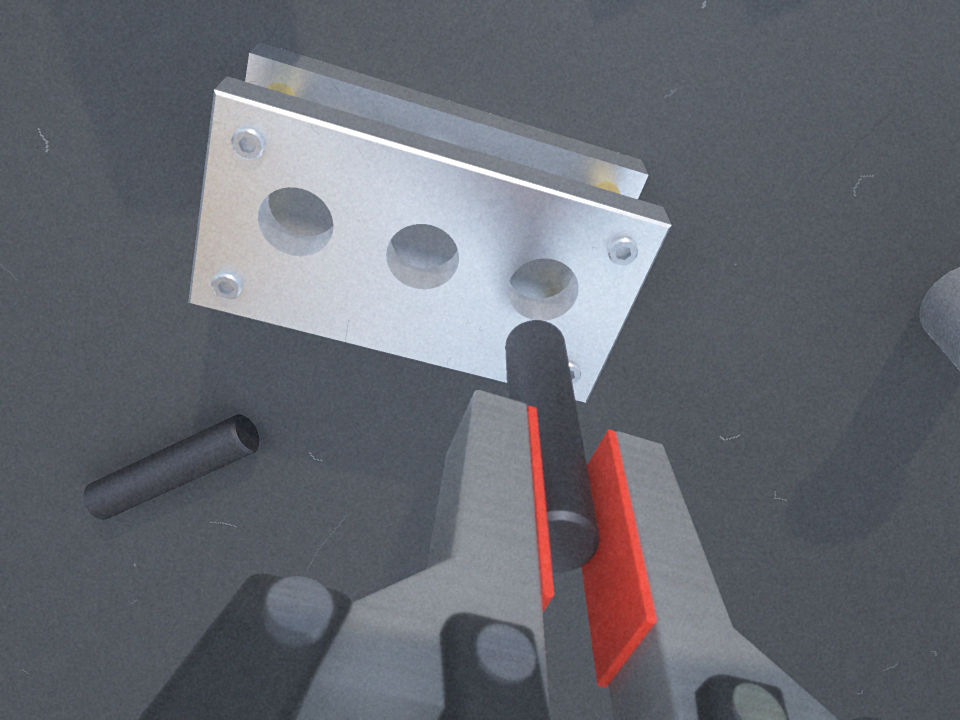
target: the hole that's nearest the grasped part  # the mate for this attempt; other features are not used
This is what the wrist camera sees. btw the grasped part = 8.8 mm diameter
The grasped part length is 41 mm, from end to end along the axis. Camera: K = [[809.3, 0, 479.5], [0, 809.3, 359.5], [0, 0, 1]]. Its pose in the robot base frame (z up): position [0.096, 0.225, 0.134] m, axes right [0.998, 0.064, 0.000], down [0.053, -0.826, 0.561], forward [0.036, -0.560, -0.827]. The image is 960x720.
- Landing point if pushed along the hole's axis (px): (532, 314)
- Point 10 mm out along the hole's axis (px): (547, 325)
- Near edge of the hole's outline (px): (539, 258)

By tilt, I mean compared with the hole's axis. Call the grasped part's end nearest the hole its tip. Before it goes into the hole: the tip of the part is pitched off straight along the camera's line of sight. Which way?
Away from the lens

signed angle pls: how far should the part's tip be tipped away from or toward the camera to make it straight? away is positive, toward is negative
-2°

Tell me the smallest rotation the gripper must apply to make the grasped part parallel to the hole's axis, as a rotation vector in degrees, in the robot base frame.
[2, 0, 0]

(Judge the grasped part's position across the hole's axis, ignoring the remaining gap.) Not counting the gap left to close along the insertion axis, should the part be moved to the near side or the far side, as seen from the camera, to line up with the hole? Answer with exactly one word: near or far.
near

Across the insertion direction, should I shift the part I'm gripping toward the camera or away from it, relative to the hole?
I should shift it toward the camera.

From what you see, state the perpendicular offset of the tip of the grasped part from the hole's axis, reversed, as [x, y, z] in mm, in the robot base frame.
[1.2, 4.4, 0.0]

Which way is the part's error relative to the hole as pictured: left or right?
Left

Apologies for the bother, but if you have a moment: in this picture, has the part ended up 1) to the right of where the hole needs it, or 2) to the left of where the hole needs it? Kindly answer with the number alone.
2

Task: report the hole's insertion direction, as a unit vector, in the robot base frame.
[0.00, 0.00, -1.00]

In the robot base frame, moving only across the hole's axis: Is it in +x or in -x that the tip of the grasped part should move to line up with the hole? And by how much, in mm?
+x, 1.2 mm
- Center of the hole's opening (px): (543, 290)
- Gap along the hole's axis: 8.3 mm
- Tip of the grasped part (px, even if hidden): (535, 344)

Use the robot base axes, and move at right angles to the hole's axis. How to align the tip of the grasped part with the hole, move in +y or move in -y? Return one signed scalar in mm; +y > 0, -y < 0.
+4.4
